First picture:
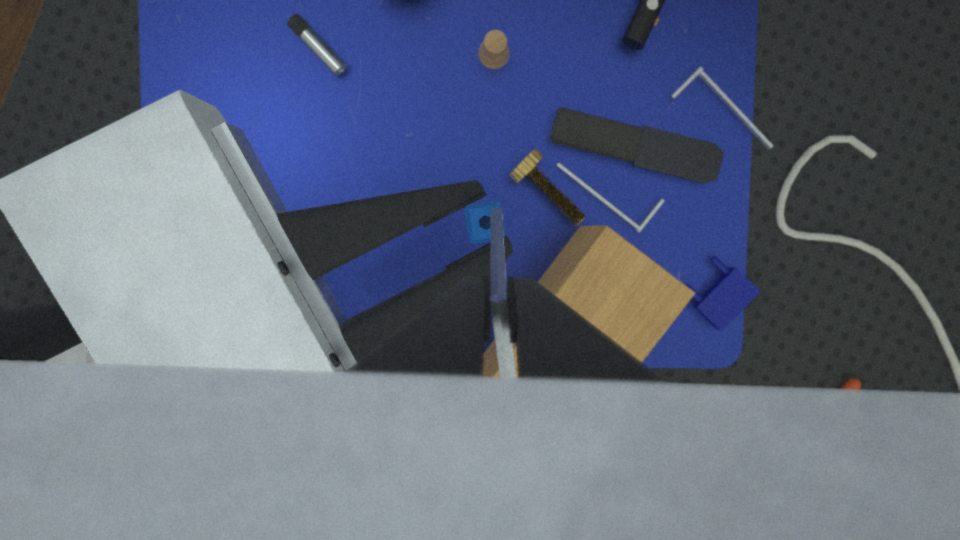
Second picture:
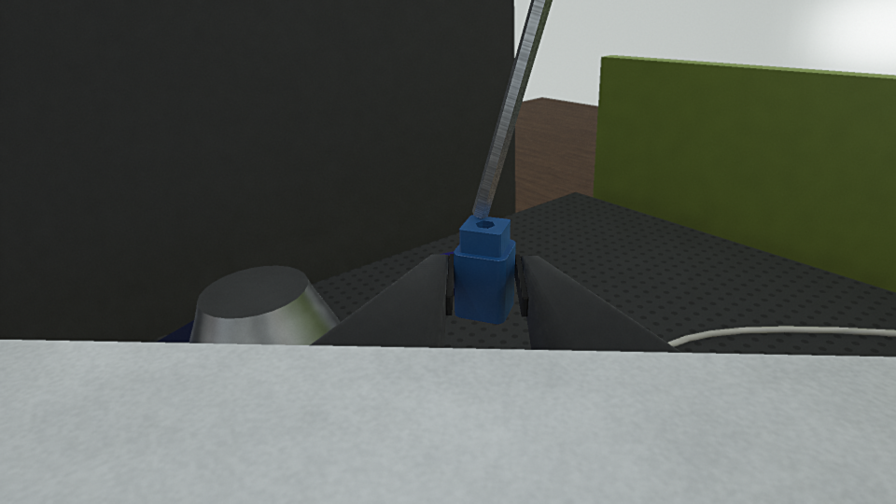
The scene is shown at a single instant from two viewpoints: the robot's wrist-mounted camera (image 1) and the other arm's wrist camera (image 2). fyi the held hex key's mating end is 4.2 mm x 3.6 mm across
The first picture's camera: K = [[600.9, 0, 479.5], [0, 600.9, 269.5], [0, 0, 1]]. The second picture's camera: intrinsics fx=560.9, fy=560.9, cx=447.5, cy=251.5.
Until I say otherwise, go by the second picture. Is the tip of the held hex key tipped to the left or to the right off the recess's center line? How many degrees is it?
left, 14 degrees
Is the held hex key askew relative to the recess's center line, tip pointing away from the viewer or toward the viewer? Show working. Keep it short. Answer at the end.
If it were straight, the held hex key would be seen about 68° from end-on
It's seen about 59° from end-on
Its rear end leans 68 - 59 = 9° toward the viewer, so its tip points away from the viewer
Answer: away
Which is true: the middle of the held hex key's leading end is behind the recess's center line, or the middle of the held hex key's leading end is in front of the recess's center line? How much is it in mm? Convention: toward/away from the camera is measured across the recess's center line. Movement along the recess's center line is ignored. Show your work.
Tip at (479, 214), recess at (485, 224)
Gap along the axis ≈ 0.7 mm
Pushed straight in, it lands at (479, 217)
Its miss has a component of 7.2 px away from the viewer
Scale that way ≈ 1.58 px/mm
Offset = 7.2 / 1.58 = 4.6 mm
Answer: behind, 4.6 mm
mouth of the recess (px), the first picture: (485, 222)
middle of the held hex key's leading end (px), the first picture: (496, 212)
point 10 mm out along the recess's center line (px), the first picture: (486, 223)
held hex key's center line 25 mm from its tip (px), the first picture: (497, 238)
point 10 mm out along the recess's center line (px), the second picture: (485, 185)
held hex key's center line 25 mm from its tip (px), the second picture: (506, 122)
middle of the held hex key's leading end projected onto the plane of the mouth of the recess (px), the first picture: (496, 212)
